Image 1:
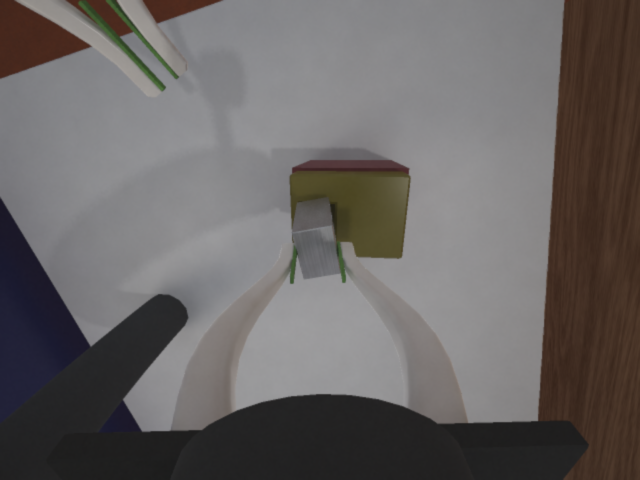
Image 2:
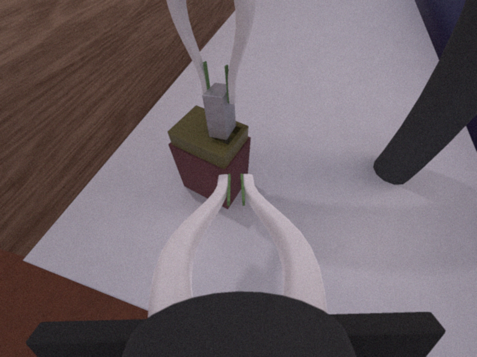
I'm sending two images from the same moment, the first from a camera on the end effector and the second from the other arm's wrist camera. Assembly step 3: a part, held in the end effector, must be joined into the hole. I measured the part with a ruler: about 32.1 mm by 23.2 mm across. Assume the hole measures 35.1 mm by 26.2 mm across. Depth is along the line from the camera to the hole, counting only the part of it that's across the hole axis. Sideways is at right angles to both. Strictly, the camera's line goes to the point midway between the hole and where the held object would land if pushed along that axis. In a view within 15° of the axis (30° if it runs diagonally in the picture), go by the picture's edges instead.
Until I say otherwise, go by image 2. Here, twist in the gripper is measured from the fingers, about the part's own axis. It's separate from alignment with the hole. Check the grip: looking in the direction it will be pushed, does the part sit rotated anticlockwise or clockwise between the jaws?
It sits rotated anticlockwise between the jaws.
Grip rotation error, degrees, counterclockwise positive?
+9.8°
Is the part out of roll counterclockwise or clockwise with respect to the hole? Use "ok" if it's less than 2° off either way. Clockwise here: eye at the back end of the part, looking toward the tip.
counterclockwise
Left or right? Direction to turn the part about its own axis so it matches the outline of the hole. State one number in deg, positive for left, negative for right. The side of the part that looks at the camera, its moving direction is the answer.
+9.8
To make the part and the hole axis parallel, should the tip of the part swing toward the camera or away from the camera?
away
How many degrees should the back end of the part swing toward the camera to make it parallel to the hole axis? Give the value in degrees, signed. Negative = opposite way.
+9.6
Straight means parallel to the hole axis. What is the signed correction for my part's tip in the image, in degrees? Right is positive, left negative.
-2.4°
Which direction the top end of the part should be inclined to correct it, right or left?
It should be inclined to the right.
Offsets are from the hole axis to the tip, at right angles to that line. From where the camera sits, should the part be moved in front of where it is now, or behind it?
behind
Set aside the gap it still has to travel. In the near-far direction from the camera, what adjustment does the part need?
Move it farther from the camera.
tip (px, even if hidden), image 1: [316, 219]
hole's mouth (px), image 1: [317, 226]
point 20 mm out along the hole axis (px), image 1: [314, 234]
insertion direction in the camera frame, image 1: [0.11, -0.36, 0.93]
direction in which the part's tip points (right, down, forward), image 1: [-0.02, -0.46, 0.89]
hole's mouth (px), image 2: [226, 131]
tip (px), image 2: [223, 131]
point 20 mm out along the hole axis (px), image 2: [225, 119]
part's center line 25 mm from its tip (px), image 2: [220, 113]
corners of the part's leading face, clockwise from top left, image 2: [219, 123], [235, 126], [226, 139], [209, 136]
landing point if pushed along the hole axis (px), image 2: [223, 134]
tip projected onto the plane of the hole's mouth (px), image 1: [317, 218]
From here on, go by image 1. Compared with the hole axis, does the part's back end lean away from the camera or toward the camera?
away
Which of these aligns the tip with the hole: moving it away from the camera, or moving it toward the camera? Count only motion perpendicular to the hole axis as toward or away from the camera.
away
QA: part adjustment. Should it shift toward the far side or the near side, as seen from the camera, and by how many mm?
Far side, 6 mm
